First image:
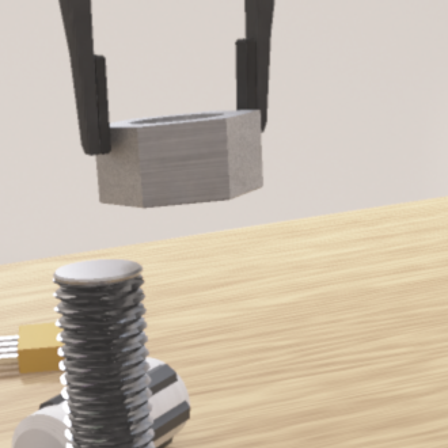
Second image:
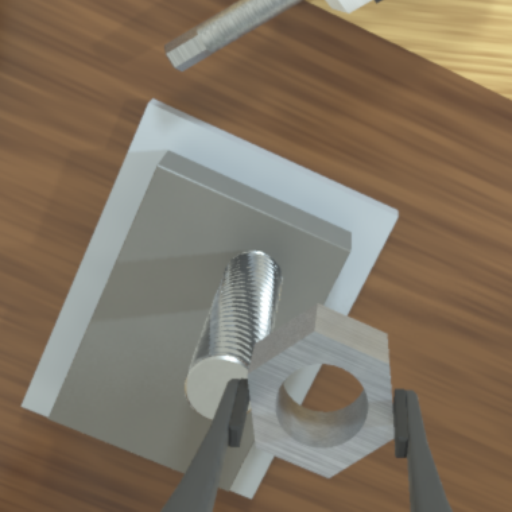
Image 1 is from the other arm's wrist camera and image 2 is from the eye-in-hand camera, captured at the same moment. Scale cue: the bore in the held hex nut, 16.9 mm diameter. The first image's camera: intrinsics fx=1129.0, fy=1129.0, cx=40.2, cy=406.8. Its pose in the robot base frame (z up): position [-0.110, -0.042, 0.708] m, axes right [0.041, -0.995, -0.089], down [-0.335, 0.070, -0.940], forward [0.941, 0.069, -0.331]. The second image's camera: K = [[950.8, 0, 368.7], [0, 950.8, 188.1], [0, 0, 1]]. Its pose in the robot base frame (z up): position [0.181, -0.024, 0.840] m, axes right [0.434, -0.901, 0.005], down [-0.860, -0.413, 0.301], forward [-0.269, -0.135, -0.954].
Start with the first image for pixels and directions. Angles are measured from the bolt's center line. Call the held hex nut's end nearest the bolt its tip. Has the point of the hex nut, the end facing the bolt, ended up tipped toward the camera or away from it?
Toward the camera
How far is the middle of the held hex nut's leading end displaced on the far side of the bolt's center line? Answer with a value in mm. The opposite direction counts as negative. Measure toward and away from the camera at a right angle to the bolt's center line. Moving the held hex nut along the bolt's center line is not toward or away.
17.6
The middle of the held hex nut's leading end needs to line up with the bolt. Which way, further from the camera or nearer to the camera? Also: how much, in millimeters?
Nearer, 17.6 mm
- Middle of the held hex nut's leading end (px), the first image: (181, 195)
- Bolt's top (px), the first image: (97, 268)
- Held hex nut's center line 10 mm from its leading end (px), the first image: (177, 139)
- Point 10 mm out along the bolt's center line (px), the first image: (93, 210)
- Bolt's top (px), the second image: (221, 390)
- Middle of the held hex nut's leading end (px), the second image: (324, 372)
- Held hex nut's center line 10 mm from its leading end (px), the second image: (322, 397)
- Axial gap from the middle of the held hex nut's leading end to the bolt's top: 8.4 mm
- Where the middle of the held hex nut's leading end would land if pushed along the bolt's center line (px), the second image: (326, 352)
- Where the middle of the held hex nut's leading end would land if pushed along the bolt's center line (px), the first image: (183, 241)
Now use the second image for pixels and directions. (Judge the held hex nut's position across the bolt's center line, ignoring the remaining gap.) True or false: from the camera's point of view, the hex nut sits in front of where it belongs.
True
